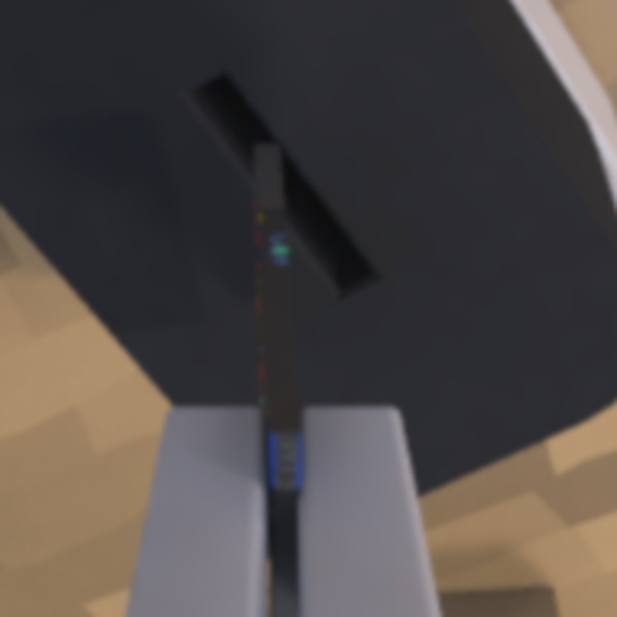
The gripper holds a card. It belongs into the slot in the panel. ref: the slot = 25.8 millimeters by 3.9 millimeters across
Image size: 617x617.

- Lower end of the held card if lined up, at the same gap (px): (284, 223)
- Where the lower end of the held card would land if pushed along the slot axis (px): (267, 214)
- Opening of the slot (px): (284, 189)
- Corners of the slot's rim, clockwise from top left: (188, 95), (225, 75), (375, 276), (339, 294)
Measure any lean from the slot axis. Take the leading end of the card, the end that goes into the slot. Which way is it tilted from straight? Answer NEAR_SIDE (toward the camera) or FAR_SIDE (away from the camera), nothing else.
NEAR_SIDE
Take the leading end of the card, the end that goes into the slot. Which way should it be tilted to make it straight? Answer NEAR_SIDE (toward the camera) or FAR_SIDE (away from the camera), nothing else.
FAR_SIDE
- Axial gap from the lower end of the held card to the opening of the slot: 5 mm
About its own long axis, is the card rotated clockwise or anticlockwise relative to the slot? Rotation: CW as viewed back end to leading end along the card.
Clockwise
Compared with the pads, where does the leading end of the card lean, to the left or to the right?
Left
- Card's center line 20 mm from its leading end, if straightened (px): (265, 400)
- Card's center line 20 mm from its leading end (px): (277, 419)
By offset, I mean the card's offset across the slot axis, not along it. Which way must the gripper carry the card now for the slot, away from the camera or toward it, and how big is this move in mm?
Toward the camera, 3 mm.
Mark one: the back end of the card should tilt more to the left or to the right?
left
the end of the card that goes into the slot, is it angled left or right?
left
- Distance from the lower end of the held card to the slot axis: 3 mm
